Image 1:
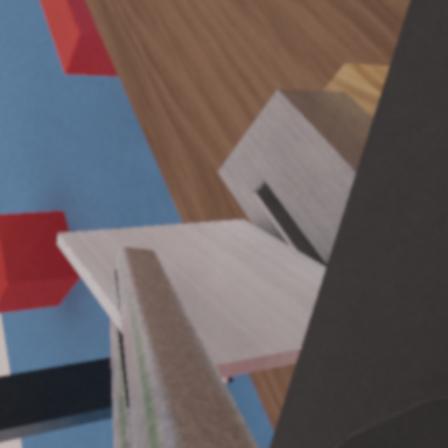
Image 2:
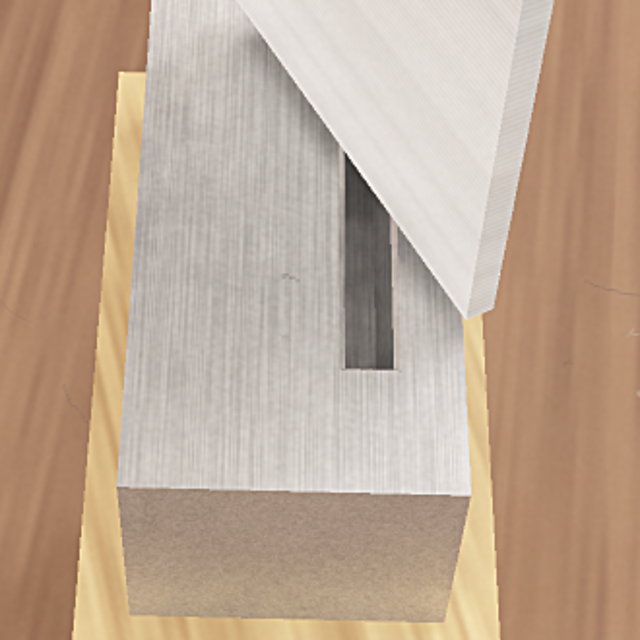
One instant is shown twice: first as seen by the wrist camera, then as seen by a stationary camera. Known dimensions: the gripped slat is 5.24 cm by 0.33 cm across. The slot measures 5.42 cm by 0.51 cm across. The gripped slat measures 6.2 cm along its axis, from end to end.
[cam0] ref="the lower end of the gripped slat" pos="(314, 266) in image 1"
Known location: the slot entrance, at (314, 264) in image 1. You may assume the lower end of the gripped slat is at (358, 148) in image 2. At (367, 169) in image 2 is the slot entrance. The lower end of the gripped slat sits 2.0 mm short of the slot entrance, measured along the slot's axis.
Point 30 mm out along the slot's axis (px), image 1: (221, 275)
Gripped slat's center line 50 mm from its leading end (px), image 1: (147, 287)
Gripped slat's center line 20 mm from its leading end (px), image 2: (370, 8)
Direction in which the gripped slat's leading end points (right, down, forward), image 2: [-0.02, 0.51, 0.86]
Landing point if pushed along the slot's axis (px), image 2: (357, 160)
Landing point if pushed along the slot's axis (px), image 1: (320, 266)

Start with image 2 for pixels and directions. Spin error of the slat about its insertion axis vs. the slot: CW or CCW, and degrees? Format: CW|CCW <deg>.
CCW 28

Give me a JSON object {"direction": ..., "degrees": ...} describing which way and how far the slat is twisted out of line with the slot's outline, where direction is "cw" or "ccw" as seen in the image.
{"direction": "ccw", "degrees": 28}

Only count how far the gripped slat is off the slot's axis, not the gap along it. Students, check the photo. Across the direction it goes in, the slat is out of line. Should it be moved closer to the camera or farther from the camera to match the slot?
Closer

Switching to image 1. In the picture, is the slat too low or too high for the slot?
It's too low in the picture.

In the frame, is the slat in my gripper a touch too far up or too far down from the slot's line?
down
